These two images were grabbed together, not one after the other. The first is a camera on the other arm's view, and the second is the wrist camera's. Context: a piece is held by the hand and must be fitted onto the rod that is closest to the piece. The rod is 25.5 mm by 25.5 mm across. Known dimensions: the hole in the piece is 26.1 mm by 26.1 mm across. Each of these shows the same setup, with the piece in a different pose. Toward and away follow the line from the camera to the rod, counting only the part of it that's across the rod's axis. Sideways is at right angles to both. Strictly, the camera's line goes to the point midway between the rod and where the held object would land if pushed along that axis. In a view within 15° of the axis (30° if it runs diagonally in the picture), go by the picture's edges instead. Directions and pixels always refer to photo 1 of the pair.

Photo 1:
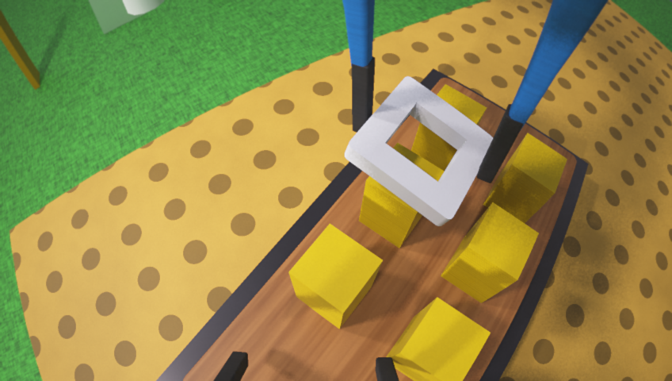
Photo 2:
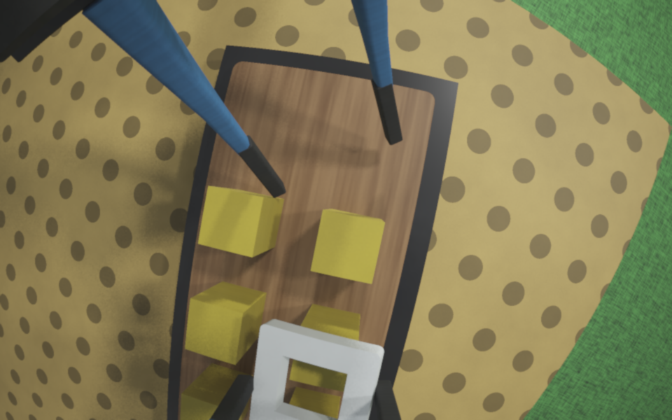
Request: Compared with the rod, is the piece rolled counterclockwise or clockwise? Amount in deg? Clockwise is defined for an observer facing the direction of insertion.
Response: 2 degrees counterclockwise

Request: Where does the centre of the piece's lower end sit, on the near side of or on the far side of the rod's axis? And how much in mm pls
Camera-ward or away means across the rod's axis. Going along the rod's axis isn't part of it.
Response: 6.1 mm to the far side

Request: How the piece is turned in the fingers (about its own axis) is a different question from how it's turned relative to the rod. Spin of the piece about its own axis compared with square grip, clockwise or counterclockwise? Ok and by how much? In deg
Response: 9 degrees clockwise

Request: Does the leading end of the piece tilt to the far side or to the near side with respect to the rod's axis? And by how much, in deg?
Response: 3 degrees to the far side

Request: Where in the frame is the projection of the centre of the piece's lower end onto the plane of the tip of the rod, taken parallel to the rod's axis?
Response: (414, 166)

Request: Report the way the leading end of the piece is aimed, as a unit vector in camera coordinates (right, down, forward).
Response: [-0.18, 0.38, 0.91]

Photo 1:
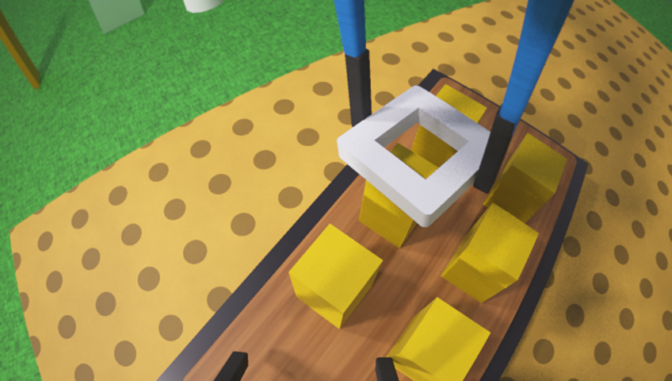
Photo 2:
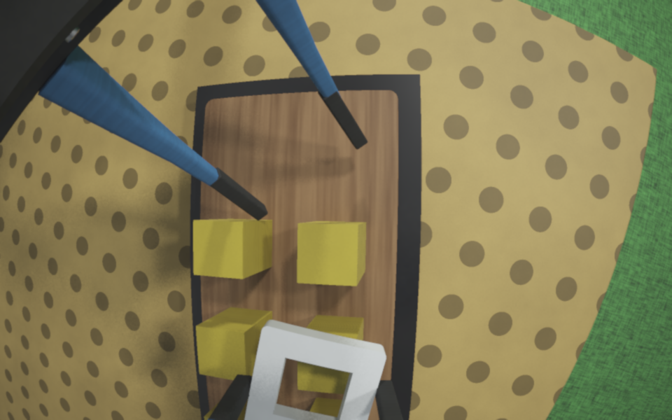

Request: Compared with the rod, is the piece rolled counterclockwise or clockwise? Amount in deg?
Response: 12 degrees clockwise

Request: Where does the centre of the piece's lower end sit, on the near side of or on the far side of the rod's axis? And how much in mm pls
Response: 1.2 mm to the far side

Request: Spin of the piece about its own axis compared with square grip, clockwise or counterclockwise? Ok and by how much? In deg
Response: 12 degrees clockwise

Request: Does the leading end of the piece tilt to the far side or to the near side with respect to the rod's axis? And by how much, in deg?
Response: 2 degrees to the near side

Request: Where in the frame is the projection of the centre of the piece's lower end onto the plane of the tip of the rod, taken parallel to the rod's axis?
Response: (412, 175)

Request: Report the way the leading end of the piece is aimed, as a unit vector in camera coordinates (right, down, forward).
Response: [0.09, 0.56, 0.82]

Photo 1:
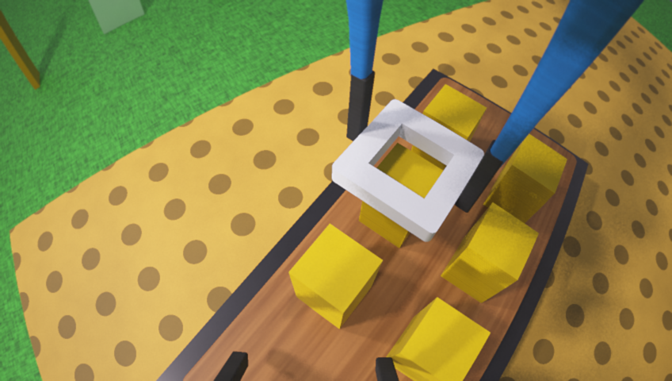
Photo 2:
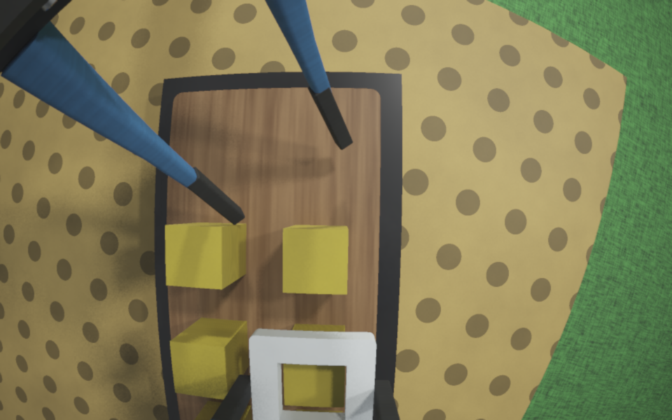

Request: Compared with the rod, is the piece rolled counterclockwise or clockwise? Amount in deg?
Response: 0 degrees

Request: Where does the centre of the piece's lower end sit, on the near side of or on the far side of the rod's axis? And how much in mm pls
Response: 0.0 mm

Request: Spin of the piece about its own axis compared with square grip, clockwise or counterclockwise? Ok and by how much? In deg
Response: 0 degrees

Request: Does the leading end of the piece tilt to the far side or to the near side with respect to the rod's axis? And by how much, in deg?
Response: 0 degrees

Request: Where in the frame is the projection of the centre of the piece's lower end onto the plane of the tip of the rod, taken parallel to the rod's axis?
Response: (406, 175)

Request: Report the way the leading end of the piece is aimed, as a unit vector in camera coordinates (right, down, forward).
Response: [-0.02, 0.49, 0.87]
